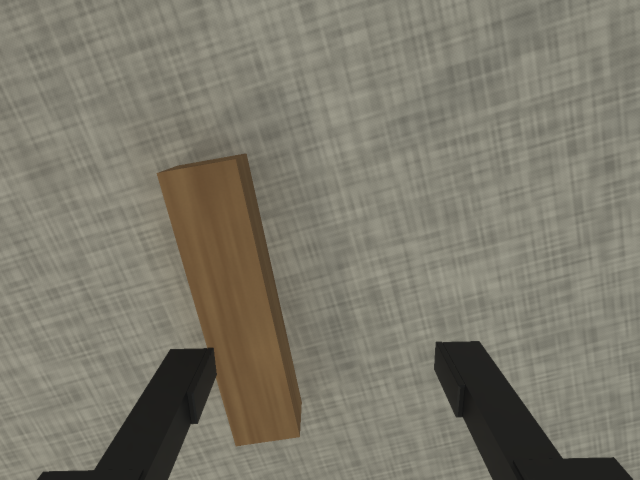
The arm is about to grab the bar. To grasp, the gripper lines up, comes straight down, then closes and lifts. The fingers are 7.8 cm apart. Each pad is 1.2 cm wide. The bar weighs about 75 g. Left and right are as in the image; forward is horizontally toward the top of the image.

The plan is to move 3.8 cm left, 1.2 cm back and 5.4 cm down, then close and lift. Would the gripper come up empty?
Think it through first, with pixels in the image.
Open fingertips: (165, 318) and (324, 314)
Their height above the table: 1.5 cm
Way in: clear.
The fingers overlap it by 1.2 cm from their tips.
Width at the pads: 3.4 cm
Once gripped, the pads press on it about 10° from head-on.
Weight: about 75 g
Center of mass: (240, 306), 0.5 cm horizontally from the middle of where it's gripped
The pads can hold that.
Answer: No

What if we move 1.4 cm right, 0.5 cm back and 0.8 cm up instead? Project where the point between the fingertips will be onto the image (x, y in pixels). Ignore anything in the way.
(366, 385)

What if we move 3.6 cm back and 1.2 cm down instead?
(324, 416)

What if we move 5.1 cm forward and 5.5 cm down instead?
(323, 187)

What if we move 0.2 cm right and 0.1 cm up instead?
(329, 360)

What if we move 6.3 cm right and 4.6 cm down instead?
(458, 301)

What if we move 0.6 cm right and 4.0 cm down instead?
(336, 307)

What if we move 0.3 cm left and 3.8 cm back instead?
(315, 444)
